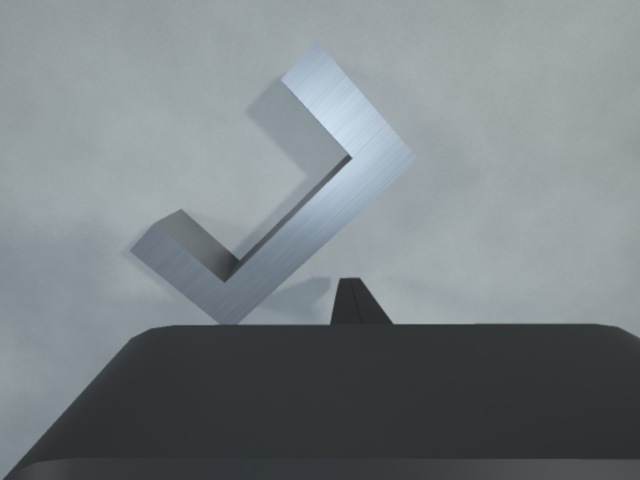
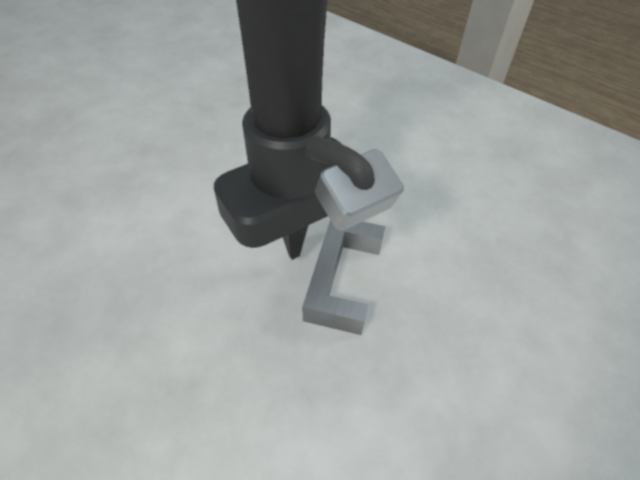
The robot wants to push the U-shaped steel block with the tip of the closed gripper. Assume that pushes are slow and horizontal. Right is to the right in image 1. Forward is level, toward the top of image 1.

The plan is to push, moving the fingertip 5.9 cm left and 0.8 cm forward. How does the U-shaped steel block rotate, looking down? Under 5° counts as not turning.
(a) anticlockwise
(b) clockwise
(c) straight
b

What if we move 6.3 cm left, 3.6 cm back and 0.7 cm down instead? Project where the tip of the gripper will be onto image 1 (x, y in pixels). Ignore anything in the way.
[213, 343]

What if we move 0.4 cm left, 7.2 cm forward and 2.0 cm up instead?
[347, 86]
